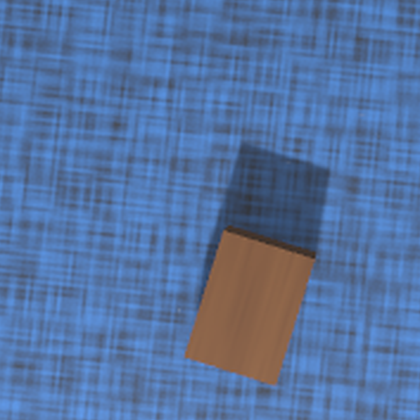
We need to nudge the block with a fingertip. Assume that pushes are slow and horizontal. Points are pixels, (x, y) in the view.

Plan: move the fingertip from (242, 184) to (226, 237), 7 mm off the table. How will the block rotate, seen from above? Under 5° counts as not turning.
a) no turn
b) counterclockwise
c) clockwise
b
